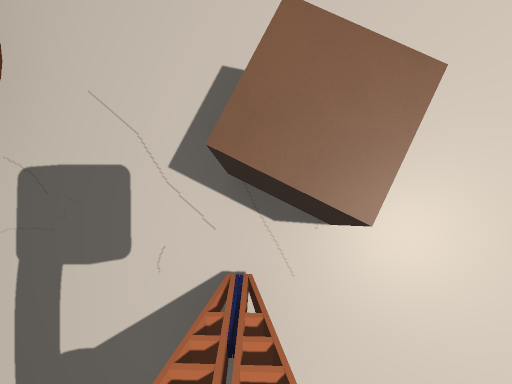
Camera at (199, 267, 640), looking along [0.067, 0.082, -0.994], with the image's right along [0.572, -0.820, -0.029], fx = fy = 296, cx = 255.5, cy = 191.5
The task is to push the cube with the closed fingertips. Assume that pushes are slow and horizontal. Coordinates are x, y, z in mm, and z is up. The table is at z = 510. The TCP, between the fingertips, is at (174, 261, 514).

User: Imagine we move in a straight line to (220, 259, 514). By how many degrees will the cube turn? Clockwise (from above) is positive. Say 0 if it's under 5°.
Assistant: -13

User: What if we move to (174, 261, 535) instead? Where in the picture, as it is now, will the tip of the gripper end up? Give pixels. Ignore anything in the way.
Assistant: (235, 292)

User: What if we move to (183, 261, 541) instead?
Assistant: (250, 272)
